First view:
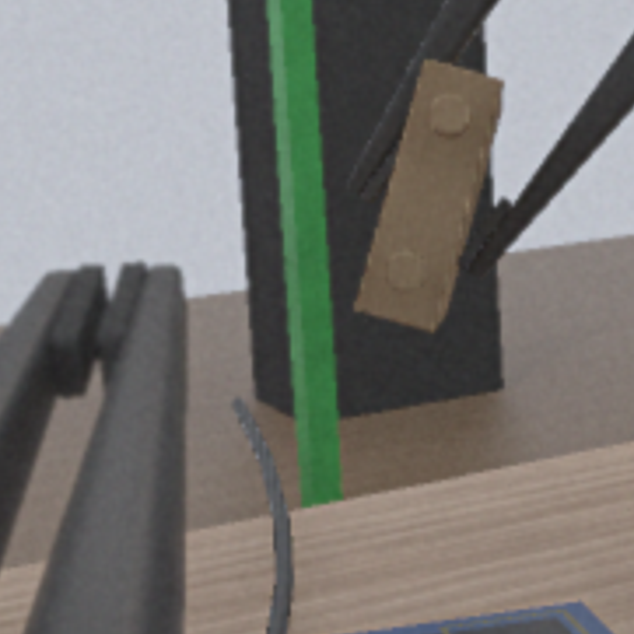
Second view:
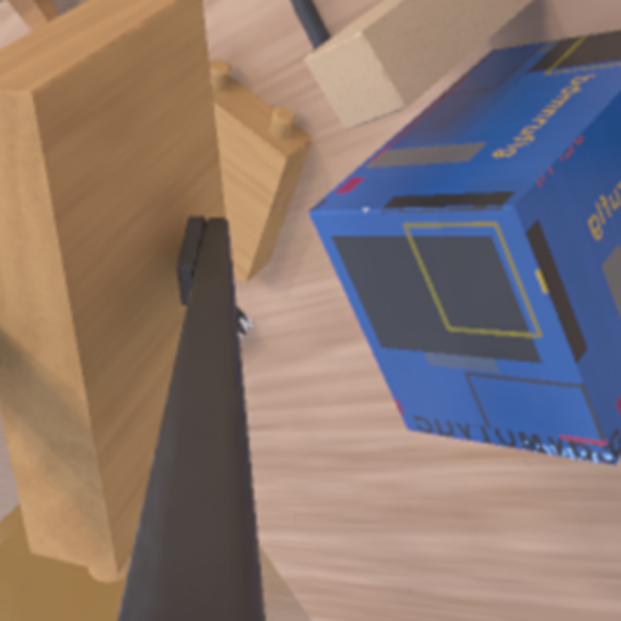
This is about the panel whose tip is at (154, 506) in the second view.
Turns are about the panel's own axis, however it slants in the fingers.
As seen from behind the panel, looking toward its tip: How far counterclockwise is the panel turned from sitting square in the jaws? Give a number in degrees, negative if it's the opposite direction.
-19
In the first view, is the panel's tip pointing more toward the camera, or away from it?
toward
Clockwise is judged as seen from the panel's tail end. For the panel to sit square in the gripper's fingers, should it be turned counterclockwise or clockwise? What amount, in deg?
19 degrees counterclockwise
